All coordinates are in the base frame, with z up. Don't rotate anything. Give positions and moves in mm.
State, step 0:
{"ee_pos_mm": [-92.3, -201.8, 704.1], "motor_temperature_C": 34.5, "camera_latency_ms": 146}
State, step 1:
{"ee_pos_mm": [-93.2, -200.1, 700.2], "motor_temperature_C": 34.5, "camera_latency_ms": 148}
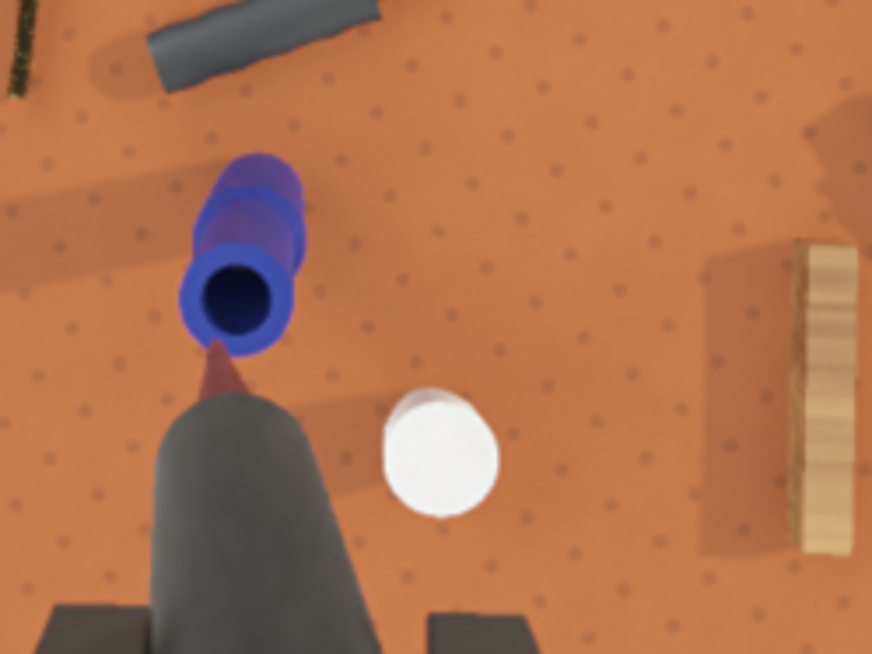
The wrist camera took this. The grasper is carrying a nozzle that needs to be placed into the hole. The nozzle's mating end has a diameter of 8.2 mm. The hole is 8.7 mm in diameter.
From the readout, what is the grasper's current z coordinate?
700.2
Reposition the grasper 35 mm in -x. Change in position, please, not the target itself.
[-35.0, 0.0, 0.0]
